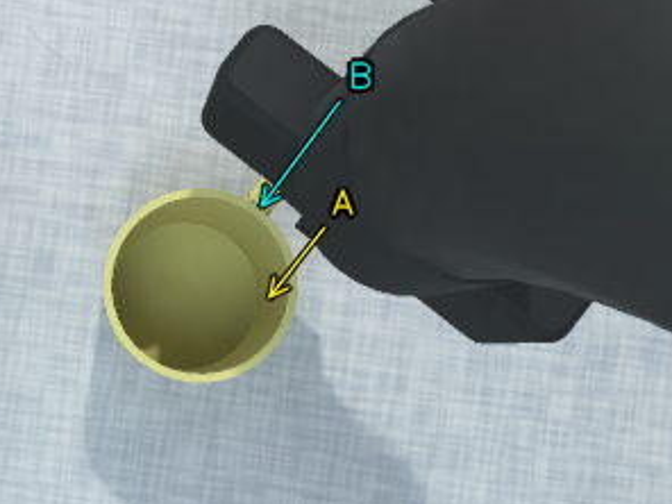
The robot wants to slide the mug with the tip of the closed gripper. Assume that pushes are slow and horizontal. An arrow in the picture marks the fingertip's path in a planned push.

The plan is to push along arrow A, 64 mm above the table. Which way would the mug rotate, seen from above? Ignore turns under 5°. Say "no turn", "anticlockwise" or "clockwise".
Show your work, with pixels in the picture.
The push goes from [324, 227] to [270, 296].
In the picture, it goes mostly down.
The center of mass is at [197, 281]. Projected to the push's height, it's at [203, 277].
The push's line passes right of the center of mass.
Pushing down, right of the center of mass, turns it clockwise.
Answer: clockwise
